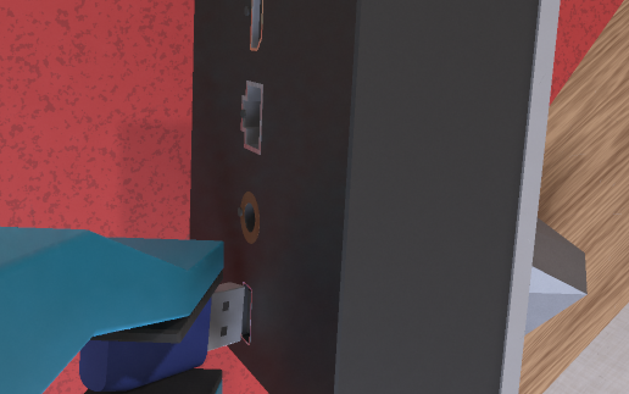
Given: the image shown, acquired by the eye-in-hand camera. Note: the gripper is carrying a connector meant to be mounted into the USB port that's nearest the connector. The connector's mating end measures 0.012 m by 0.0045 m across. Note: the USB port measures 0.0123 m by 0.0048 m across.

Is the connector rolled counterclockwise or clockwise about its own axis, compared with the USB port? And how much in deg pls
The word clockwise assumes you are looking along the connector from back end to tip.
Counterclockwise, 3 deg
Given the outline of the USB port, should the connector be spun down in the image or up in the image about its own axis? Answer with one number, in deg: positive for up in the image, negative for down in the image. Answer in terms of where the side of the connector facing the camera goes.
-3
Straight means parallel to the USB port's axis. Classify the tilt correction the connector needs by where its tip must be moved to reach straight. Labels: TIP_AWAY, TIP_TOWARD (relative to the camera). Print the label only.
TIP_TOWARD
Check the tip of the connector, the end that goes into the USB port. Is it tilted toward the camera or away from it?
Away from it
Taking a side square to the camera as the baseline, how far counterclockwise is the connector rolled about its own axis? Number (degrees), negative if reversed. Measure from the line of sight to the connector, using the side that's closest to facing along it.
-24
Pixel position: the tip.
[235, 311]
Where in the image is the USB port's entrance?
[246, 313]
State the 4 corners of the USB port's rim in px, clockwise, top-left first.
[243, 282], [251, 289], [249, 344], [241, 336]
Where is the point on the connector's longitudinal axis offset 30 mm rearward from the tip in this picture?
[122, 341]
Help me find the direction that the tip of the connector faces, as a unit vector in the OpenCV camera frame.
[0.54, -0.02, 0.84]
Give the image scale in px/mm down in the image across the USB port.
4.7
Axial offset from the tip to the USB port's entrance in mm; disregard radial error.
2.4 mm
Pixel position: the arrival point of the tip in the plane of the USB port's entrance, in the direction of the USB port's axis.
[246, 309]
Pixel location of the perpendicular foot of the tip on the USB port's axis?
[235, 314]
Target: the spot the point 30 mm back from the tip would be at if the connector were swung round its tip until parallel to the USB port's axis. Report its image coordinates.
[88, 331]
